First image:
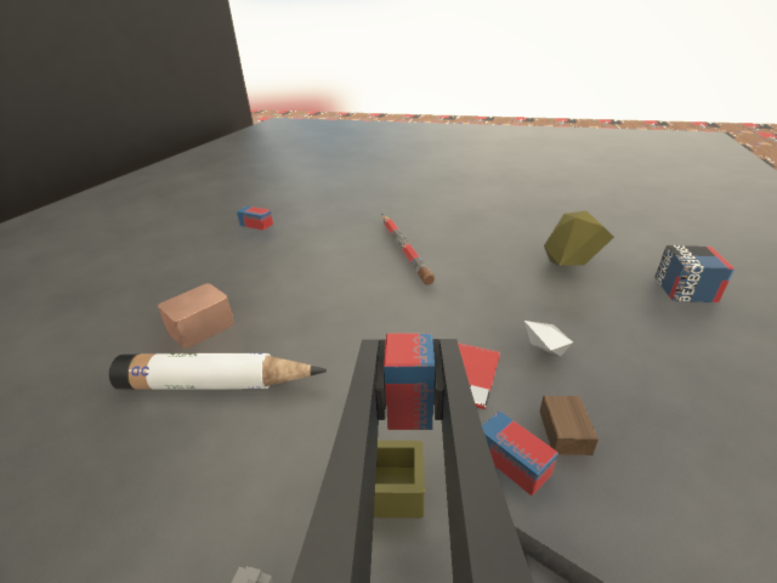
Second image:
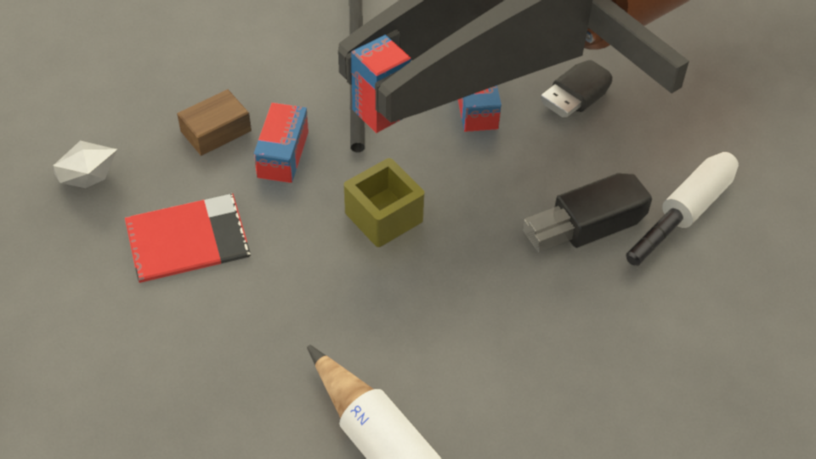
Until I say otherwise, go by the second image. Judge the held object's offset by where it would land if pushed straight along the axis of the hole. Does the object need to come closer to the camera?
Yes.

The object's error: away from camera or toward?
Away from the camera.

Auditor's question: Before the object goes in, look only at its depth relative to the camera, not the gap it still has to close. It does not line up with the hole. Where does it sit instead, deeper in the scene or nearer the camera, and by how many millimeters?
Deeper in the scene, 6.7 mm

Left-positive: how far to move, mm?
-1.2 mm
